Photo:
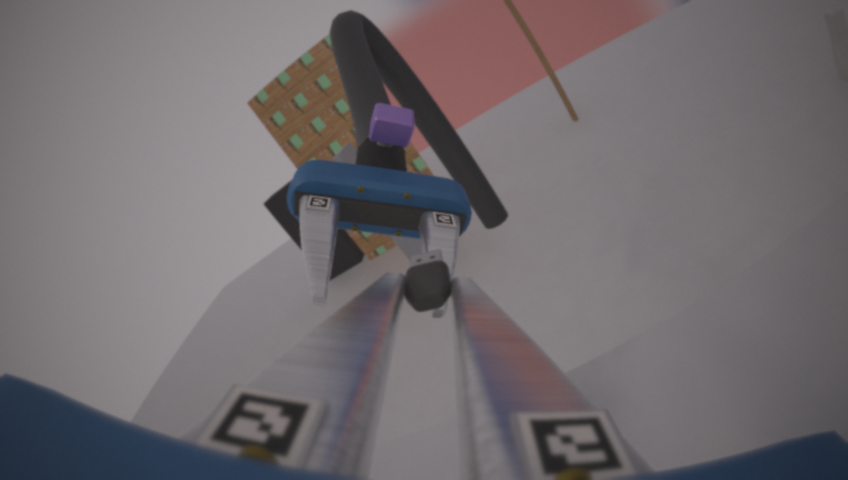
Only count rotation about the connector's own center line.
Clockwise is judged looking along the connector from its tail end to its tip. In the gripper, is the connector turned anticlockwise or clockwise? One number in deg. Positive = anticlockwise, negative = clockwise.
18.1
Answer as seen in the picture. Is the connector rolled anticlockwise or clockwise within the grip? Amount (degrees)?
18.1 degrees anticlockwise
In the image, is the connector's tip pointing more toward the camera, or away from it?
away
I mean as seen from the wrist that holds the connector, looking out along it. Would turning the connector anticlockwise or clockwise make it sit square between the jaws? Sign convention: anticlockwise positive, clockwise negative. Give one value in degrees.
-18.1
